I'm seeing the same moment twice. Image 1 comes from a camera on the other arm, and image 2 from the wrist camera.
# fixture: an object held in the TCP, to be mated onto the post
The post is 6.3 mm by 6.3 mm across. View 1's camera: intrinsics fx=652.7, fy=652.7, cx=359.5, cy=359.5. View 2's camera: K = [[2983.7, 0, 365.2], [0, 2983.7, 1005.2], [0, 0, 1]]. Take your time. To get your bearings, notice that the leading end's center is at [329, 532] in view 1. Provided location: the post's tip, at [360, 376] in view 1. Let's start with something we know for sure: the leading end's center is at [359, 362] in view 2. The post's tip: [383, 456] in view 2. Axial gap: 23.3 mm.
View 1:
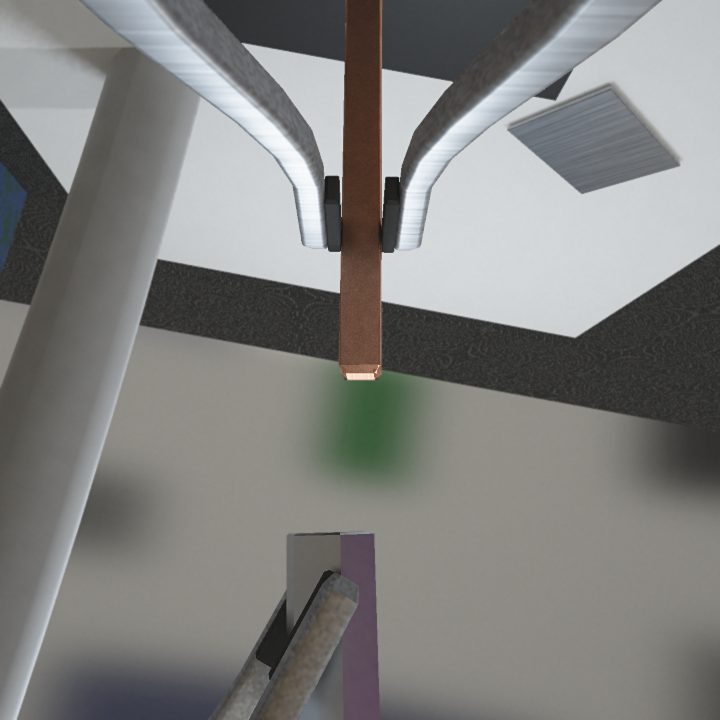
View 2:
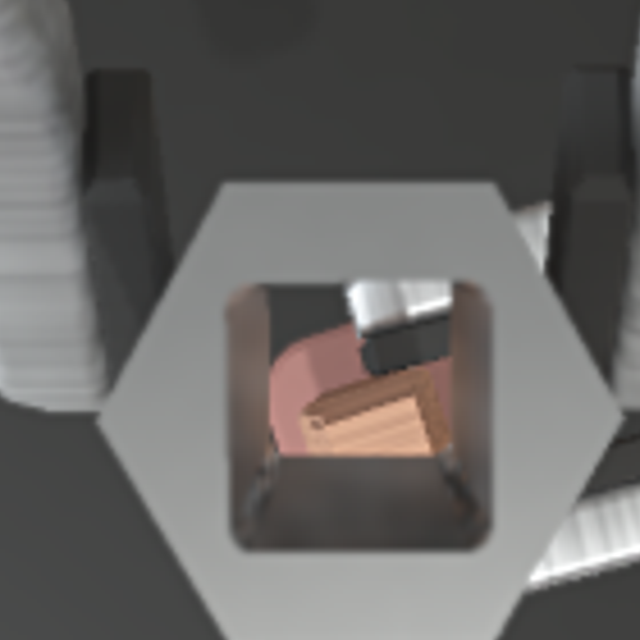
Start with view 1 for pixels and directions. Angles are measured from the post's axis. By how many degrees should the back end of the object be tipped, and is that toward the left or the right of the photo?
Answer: 2°, toward the left.
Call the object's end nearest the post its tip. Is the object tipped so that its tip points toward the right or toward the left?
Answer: Its tip points toward the left.
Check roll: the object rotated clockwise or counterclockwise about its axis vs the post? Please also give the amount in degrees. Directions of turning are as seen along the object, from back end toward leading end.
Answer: Clockwise, 18 deg
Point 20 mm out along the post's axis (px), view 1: [359, 509]
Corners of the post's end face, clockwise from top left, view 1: [342, 372], [376, 372], [377, 380], [344, 380]
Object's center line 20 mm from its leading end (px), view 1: [331, 682]
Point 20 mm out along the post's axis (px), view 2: [388, 471]
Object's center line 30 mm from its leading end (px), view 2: [360, 405]
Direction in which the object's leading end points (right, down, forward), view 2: [0.00, -0.25, 0.97]
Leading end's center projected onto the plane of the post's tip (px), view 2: [359, 363]
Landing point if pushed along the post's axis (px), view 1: [332, 376]
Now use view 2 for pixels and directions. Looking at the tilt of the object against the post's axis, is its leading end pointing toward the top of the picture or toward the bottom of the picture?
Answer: Up
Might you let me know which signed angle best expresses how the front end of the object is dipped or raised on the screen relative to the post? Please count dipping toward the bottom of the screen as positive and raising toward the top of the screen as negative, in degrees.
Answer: -2°
